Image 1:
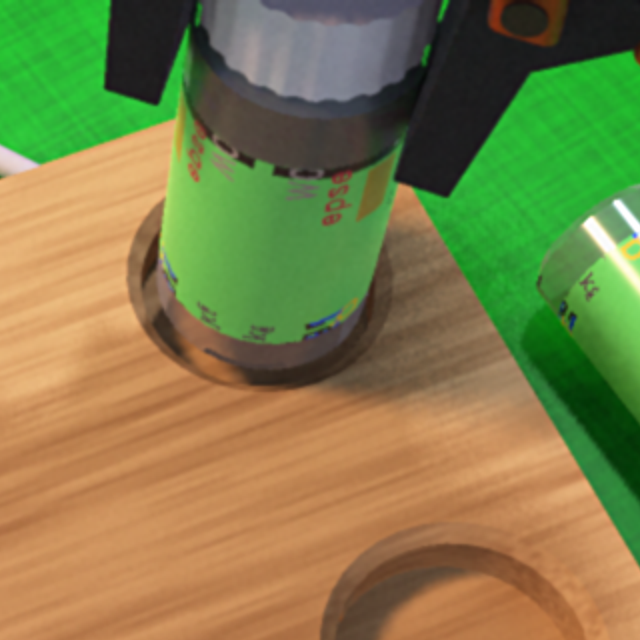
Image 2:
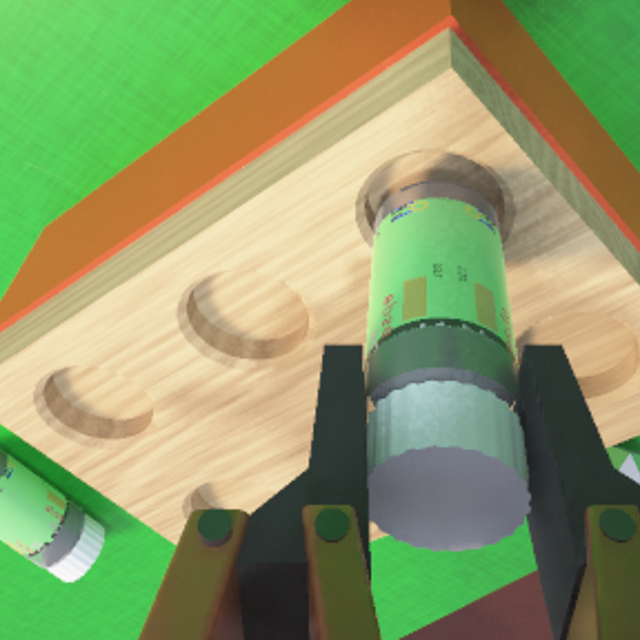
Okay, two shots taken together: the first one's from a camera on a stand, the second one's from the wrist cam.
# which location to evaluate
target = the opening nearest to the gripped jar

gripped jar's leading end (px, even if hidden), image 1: (259, 288)
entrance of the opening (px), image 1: (259, 276)
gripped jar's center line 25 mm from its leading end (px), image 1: (283, 173)
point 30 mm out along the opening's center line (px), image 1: (285, 139)
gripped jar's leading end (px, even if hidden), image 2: (436, 225)
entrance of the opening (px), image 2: (434, 214)
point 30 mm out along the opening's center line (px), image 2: (435, 314)
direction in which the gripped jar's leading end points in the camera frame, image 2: [0.08, -0.51, 0.86]
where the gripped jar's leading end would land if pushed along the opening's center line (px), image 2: (436, 222)
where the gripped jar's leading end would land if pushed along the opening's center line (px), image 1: (258, 292)

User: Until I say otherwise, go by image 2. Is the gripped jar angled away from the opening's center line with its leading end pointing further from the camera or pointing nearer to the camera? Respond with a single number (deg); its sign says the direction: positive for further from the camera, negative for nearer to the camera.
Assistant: 1.2

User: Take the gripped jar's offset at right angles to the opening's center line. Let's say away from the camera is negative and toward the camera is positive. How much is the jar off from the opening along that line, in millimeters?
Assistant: -2.4 mm

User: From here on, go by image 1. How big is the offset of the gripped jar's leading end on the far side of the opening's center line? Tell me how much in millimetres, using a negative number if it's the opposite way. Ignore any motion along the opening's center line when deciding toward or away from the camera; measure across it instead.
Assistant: -2.4

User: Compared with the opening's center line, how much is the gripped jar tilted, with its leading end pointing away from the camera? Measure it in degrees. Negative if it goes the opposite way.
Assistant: -1.2

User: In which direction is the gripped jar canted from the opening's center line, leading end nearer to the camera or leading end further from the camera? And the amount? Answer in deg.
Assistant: 1.2° nearer
